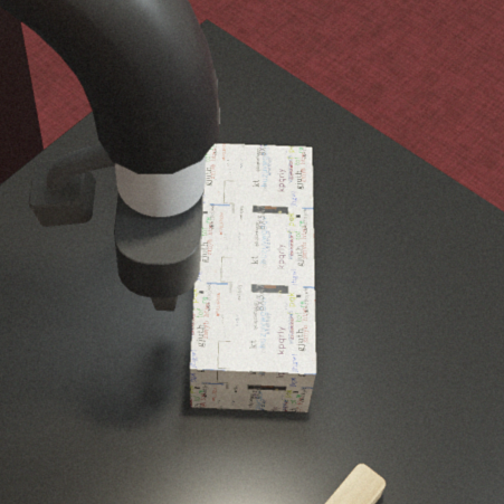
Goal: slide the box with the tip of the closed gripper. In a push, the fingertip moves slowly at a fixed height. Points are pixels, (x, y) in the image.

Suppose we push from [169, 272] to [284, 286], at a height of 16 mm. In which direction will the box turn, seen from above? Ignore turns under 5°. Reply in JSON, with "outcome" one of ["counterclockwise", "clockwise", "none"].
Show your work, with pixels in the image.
In the image, it goes mostly right.
The center of mass is at [253, 273]. Projected to the push's height, it's at [252, 282].
The push's line passes through the center of mass.
Pushing right, through the center of mass, slides it with almost no turn.
Answer: {"outcome": "none"}
